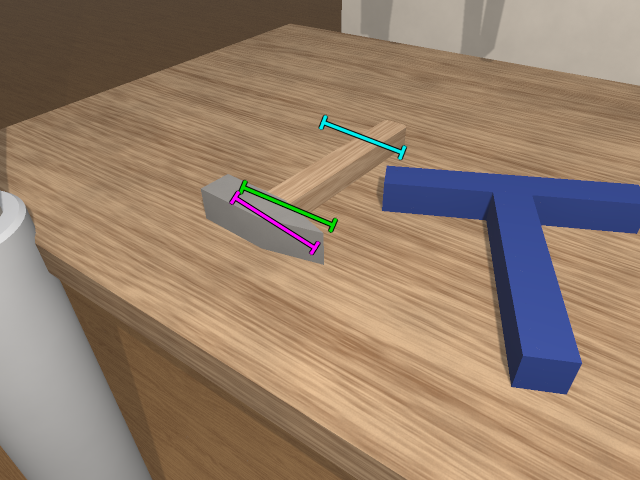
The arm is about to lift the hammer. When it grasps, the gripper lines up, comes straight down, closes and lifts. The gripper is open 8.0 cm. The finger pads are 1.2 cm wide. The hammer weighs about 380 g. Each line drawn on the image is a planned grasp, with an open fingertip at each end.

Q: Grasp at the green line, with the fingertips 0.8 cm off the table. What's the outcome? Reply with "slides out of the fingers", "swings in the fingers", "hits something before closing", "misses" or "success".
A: success

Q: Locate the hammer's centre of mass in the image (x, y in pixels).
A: (265, 210)
